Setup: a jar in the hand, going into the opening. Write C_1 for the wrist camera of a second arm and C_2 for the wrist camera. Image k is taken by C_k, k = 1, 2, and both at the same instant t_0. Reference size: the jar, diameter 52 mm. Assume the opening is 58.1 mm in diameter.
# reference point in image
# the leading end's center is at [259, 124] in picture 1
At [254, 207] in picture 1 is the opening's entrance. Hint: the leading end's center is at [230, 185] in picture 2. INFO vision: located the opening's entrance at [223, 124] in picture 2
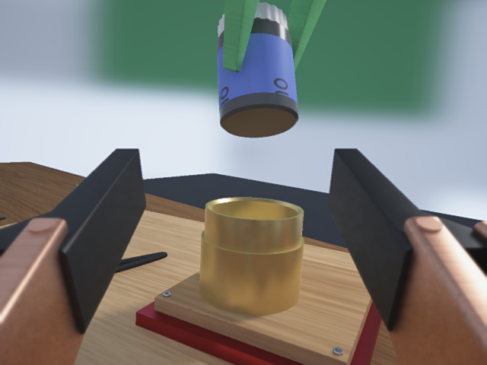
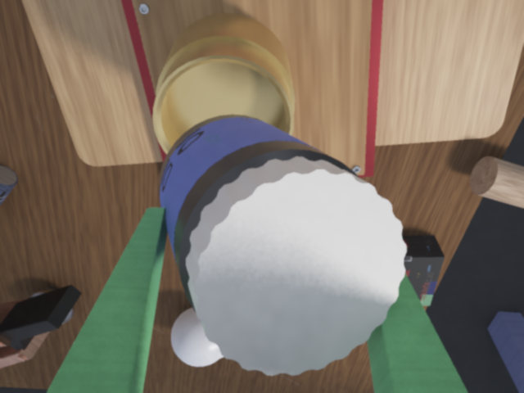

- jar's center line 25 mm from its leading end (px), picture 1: [257, 90]
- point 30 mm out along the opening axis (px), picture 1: [257, 162]
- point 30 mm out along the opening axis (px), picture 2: [219, 158]
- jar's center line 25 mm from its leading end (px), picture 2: [248, 207]
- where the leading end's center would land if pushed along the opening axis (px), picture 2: [235, 117]
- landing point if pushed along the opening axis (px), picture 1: [254, 205]
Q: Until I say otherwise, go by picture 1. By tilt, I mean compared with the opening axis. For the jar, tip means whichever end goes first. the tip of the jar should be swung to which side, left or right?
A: left
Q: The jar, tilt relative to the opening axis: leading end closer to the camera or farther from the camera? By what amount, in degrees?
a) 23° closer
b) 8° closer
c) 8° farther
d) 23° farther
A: a
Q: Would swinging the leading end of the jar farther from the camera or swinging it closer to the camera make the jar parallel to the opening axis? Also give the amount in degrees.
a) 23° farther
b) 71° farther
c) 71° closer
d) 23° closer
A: a
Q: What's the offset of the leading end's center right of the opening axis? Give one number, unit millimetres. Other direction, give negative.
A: -0.1
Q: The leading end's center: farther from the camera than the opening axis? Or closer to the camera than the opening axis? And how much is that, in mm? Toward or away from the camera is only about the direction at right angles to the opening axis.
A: 6.5 mm farther
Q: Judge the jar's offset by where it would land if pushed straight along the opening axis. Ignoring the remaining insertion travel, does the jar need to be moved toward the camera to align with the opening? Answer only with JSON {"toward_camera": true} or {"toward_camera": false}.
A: {"toward_camera": true}
